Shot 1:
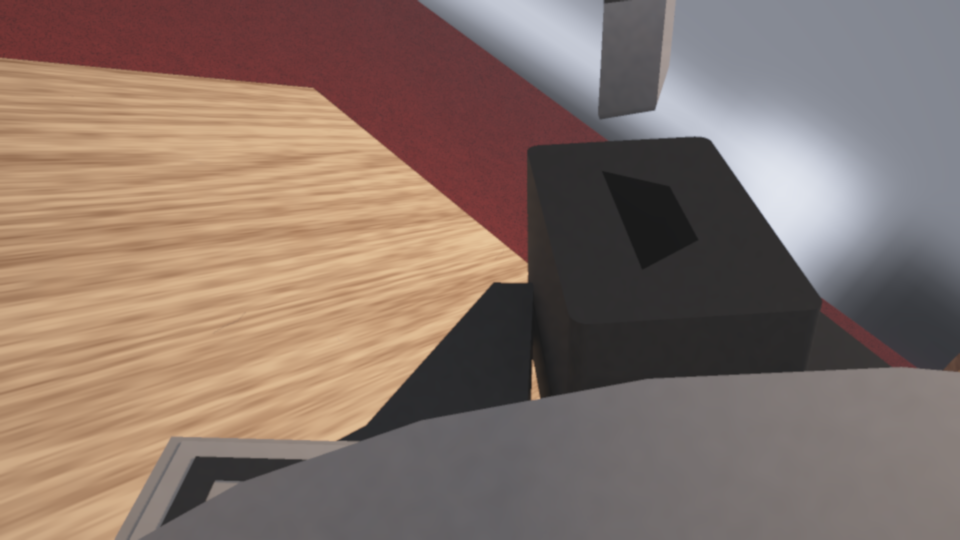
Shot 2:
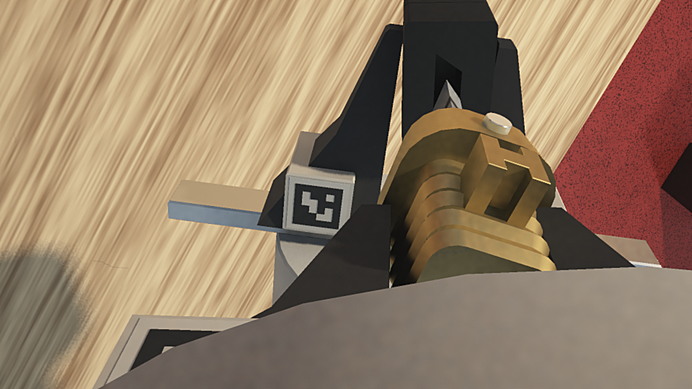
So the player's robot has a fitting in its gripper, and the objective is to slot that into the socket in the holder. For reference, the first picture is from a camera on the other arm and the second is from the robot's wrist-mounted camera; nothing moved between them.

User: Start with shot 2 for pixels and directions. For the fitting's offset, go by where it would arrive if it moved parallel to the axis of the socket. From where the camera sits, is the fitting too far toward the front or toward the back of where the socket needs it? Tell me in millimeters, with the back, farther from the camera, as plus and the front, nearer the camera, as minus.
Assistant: -1 mm

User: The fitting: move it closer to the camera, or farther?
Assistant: Farther

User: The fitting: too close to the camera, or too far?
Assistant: Too close

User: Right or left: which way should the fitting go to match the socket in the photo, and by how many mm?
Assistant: Right, 2 mm

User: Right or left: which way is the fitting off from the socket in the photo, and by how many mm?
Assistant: Left, 2 mm

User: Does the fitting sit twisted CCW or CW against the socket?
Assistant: It sits twisted 20° CW.

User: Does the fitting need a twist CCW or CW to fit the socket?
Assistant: It needs a 20° twist CCW.

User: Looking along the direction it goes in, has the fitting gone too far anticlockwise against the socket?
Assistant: No
